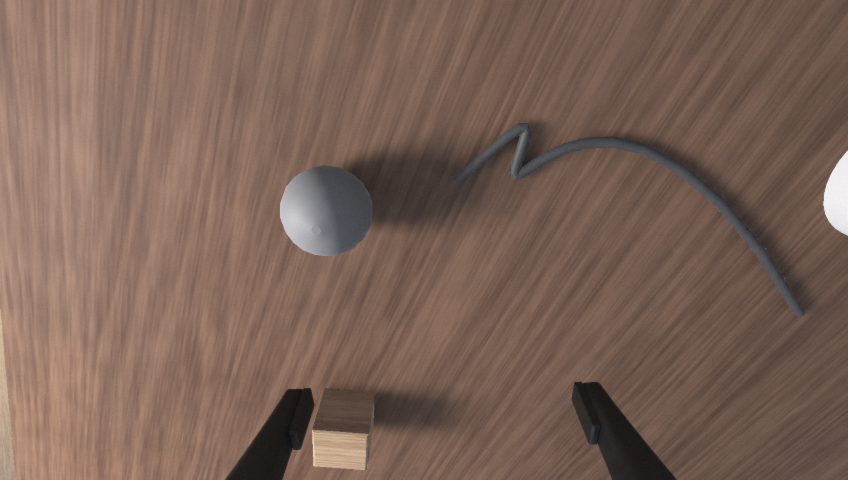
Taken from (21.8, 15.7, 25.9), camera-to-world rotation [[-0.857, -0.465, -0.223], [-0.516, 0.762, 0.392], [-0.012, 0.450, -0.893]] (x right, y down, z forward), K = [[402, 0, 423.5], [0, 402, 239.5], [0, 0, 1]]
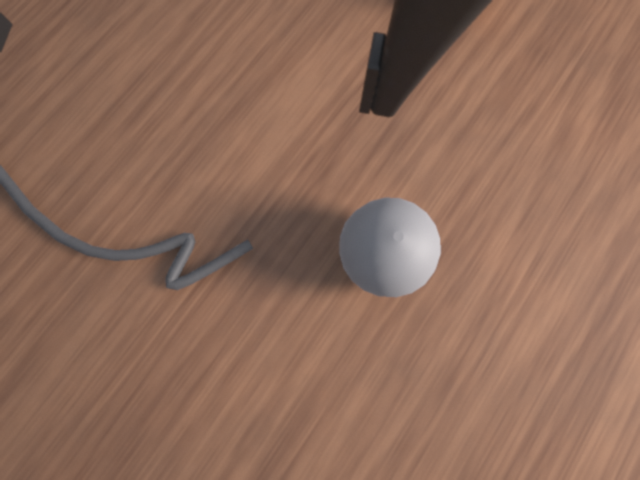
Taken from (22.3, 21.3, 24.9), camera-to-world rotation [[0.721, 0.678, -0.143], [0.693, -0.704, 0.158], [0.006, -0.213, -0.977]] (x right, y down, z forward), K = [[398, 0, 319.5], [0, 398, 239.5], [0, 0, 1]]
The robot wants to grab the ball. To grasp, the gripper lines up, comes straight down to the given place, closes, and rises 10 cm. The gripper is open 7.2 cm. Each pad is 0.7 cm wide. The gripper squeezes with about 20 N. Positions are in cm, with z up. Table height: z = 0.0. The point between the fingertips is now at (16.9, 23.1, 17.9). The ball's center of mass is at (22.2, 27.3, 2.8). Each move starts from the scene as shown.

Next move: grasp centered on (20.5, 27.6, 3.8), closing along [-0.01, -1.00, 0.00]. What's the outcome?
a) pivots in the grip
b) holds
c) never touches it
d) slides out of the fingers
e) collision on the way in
d

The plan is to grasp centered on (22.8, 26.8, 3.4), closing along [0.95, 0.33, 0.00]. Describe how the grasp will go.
It's held firmly, and lifts cleanly.

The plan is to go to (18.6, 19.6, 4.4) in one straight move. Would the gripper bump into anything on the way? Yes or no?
No
